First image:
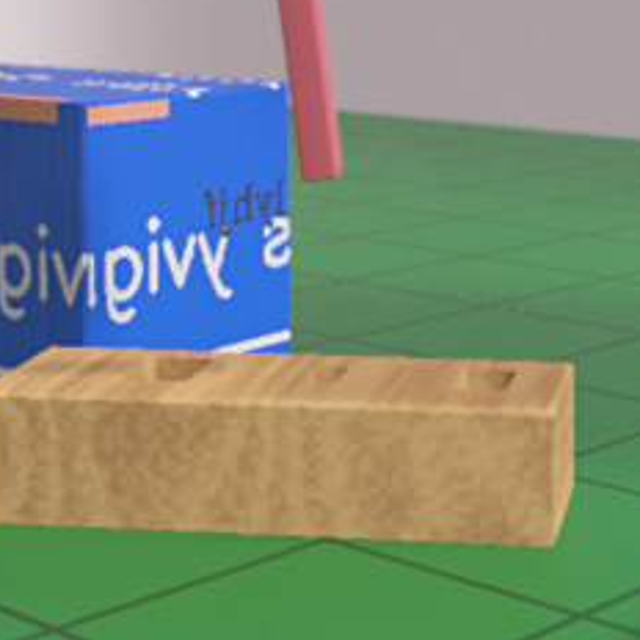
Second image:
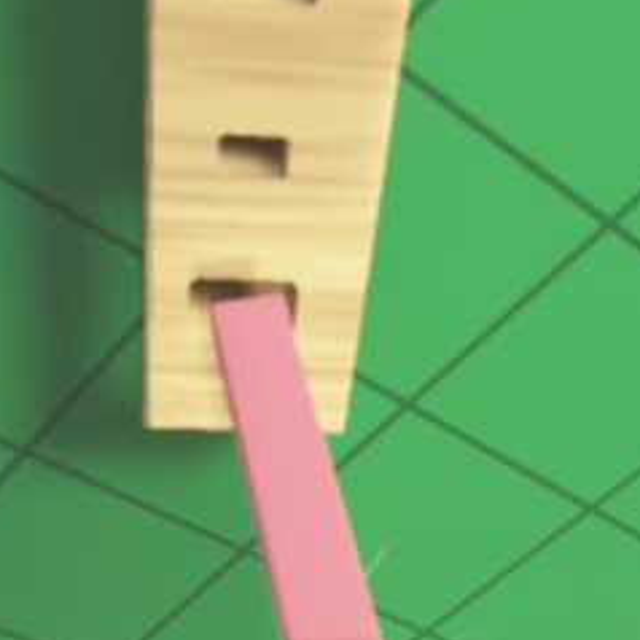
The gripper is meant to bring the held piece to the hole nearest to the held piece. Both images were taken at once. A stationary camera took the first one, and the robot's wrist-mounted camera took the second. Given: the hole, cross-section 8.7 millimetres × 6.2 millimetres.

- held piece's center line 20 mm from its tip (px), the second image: (284, 460)
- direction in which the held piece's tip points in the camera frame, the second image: [-0.23, -0.75, 0.62]
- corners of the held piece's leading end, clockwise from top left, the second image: (212, 304), (278, 294), (279, 324), (215, 334)
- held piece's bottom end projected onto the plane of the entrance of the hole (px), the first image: (322, 371)
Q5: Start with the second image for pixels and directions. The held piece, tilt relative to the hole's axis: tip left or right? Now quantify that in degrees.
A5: left, 9 deg
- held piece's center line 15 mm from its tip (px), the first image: (309, 77)
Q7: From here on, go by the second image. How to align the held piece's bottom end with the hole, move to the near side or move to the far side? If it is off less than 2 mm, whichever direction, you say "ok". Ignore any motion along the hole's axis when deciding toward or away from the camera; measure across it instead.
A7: ok
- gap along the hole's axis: 30 mm
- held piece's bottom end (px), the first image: (322, 174)
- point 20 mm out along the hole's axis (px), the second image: (258, 255)
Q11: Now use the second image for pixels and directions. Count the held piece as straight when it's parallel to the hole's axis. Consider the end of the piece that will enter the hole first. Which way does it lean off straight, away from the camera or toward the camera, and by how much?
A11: Toward the camera, 6°
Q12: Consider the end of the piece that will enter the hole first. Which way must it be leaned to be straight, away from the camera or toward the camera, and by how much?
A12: Away from the camera, 6°
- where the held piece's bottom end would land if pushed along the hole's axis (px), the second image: (240, 159)
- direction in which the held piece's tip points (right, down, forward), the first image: [0.10, 0.97, 0.20]
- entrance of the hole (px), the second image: (253, 156)
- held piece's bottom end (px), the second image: (246, 314)
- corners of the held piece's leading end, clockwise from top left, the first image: (310, 169), (339, 166), (334, 179), (304, 182)
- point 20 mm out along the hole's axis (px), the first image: (323, 241)
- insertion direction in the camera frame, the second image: [-0.08, -0.70, 0.71]
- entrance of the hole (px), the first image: (323, 374)
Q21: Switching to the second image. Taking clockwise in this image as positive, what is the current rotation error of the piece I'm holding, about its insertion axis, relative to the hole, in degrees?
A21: -6°
